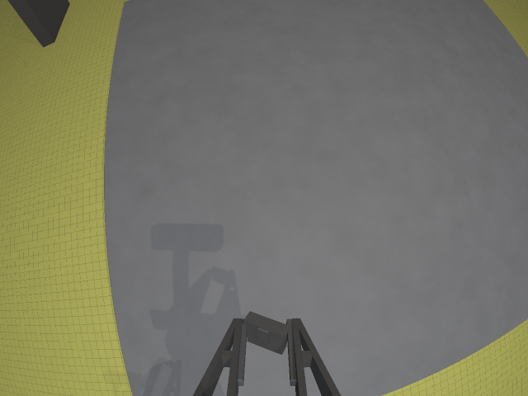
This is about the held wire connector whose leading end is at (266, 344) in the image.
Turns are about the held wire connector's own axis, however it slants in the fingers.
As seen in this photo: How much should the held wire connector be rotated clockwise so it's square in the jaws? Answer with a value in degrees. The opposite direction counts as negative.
-25
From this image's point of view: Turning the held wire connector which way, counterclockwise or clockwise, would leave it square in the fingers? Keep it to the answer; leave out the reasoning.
counterclockwise
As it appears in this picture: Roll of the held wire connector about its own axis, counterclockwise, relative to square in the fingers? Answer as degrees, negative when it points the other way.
-25
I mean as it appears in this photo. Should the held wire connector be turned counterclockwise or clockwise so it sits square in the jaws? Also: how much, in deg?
25° counterclockwise
